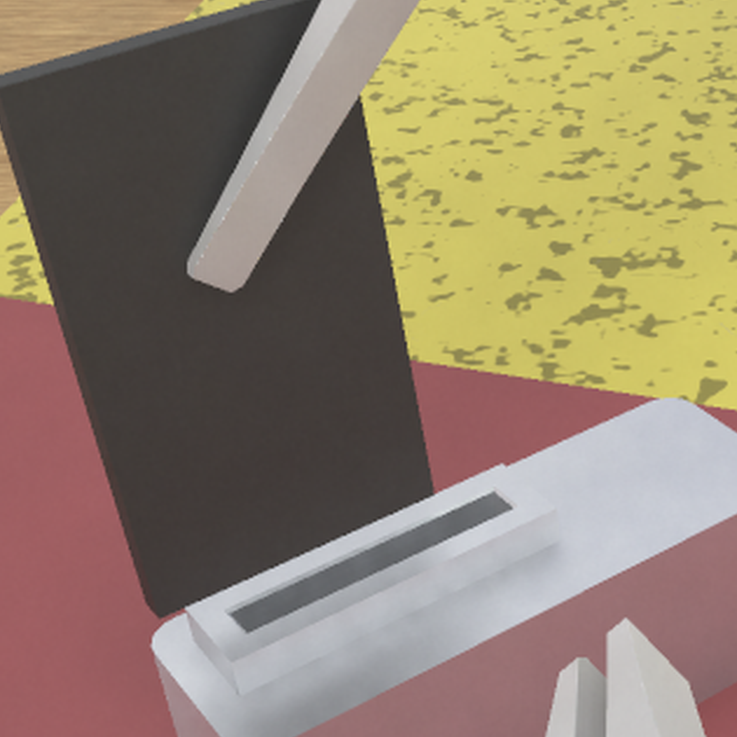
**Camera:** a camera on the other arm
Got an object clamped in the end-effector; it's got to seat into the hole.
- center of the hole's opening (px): [376, 556]
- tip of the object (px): [295, 548]
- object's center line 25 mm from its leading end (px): [264, 419]
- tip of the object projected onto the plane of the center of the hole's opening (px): [303, 587]
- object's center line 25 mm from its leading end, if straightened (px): [269, 423]
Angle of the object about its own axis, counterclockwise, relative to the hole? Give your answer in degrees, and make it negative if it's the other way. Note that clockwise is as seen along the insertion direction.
0
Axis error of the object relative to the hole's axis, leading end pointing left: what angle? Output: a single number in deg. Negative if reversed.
-1
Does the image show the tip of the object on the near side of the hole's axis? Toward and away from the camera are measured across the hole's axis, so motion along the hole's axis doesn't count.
yes
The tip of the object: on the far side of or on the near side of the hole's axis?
near side
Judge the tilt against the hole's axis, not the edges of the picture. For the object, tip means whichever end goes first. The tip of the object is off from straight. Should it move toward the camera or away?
away
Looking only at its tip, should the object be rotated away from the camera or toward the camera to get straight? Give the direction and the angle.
Away from the camera, 4°
